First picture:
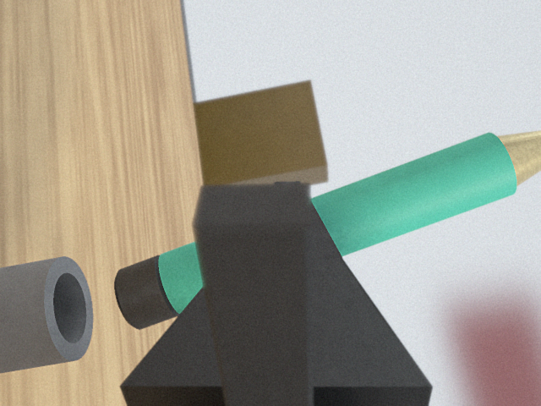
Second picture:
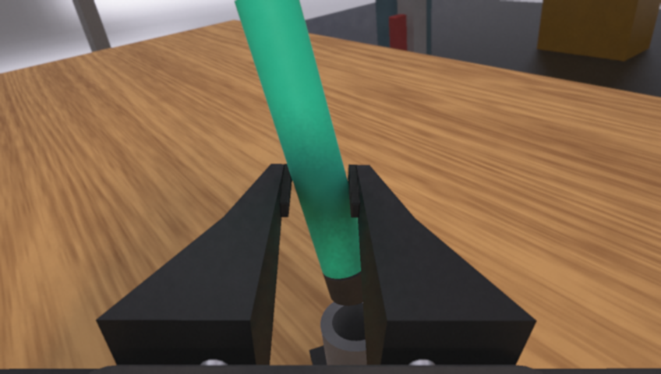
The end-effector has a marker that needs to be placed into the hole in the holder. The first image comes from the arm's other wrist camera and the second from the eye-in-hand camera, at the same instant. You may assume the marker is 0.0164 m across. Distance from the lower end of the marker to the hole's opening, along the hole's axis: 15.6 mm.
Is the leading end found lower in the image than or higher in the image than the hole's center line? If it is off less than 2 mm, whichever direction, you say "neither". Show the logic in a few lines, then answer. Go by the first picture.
Leading end at (127, 300), hole at (70, 307)
Gap along the axis ≈ 15.6 mm
Pushed straight in, it lands at (70, 310)
Its miss has a component of 2.3 px down in the image
Scale that way ≈ 3.88 px/mm
Offset = 2.3 / 3.88 = 0.6 mm
So: neither
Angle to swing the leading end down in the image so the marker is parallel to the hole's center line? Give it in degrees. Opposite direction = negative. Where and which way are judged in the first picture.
-10
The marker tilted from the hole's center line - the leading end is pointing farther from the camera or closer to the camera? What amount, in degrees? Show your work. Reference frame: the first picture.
If it were straight, the marker would be seen about 70° from end-on
It's seen about 69° from end-on
Its back end leans 70 - 69 = 1° closer to the camera, so its leading end points farther from the camera
So: 1 deg farther
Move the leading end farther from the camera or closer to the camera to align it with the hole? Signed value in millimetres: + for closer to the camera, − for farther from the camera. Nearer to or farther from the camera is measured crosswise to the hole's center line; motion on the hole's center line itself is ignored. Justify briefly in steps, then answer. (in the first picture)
The first picture: leading end at (127, 300), hole at (70, 307)
The second picture: leading end at (353, 291), hole at (356, 320)
Let g be the gap along the axis, d the offset away from the first picture's camera, and s the offset downward in the first picture
s ≈ 0.6 mm
In the first picture it looks 13.8 mm out along the axis: 0.9 g + 0.43 d = 13.8
In the second picture it looks 0.0 mm across the axis (right is positive): 0.72 d + 0.69 s = 0.0
Solving: g = 15.6 mm, d = -0.6 mm
So: -0.6
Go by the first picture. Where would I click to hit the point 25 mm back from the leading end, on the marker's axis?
(217, 267)
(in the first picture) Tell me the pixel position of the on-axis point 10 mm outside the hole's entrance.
(107, 301)
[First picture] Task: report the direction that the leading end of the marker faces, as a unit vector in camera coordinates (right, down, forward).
[-0.93, 0.35, 0.07]
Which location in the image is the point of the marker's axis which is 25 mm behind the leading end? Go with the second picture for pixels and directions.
(335, 232)
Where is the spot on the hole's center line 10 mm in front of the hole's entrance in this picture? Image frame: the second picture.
(354, 301)
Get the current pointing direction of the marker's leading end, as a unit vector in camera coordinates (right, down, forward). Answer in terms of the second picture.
[0.25, 0.88, 0.41]
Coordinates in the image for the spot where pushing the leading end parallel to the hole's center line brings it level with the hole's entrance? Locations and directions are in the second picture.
(356, 322)
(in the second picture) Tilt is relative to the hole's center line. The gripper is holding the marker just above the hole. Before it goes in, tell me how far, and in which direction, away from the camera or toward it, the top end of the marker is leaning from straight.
6 degrees, away from the camera
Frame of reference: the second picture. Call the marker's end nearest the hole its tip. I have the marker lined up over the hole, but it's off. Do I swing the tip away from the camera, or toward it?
Away from the camera.
